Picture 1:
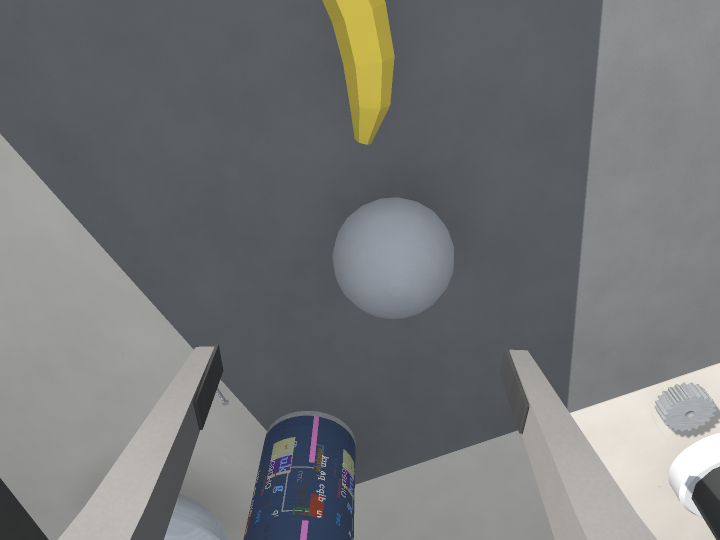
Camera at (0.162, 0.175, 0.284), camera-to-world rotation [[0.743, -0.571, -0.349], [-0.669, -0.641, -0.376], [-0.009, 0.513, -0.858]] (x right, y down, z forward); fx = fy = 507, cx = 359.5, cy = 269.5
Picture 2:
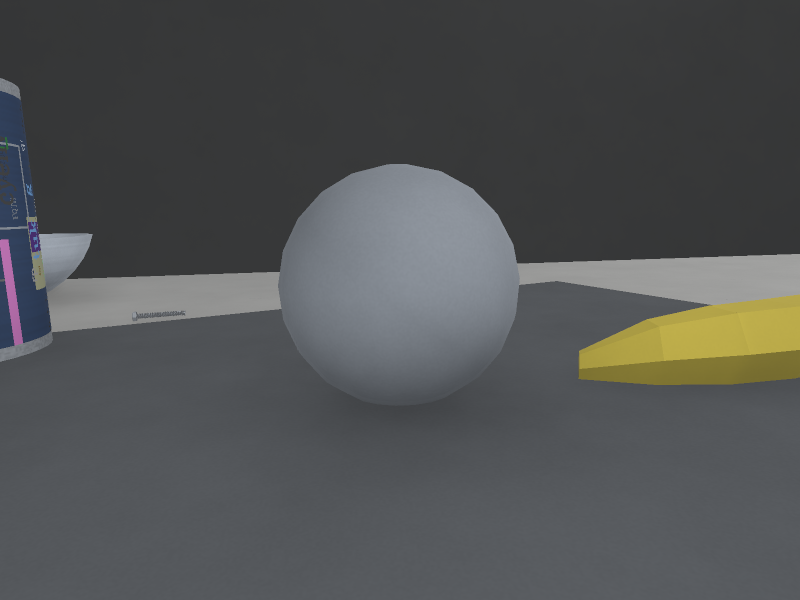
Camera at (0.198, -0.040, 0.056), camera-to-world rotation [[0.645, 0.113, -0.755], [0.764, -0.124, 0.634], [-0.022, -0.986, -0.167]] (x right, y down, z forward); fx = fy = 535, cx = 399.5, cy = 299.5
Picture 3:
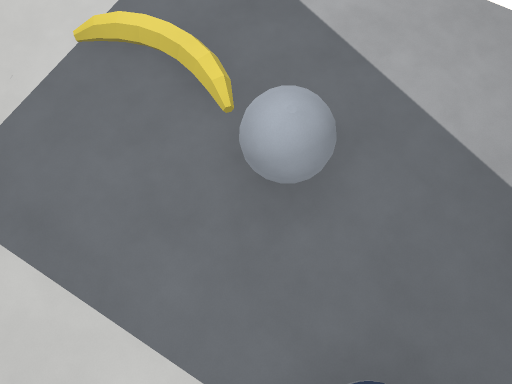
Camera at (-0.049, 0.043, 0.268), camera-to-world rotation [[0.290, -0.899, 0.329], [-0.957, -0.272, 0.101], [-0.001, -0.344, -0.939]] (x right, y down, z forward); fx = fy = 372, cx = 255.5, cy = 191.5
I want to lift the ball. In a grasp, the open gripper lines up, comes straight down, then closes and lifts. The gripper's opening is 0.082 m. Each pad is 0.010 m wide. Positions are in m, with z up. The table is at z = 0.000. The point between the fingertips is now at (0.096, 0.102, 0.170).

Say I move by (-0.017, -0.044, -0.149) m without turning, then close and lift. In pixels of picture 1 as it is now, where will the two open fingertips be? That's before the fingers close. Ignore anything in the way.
(321, 247) and (460, 249)

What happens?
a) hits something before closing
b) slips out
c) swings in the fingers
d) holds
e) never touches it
d
